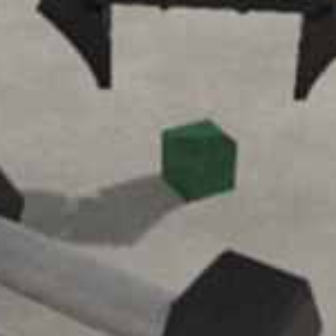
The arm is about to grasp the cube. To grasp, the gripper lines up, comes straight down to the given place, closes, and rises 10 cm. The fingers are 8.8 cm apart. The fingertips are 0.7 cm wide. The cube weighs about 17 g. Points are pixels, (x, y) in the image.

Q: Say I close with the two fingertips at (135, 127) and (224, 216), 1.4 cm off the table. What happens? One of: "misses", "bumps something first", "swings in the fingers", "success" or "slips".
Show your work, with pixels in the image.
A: Way in: clear.
The fingers overlap it by 1.3 cm from their tips.
Width at the pads: 2.6 cm
Once gripped, the pads press on it head-on.
Weight: about 17 g
Center of mass: (198, 160), 1.3 cm horizontally from the middle of where it's gripped
The pads can hold that.
Answer: success
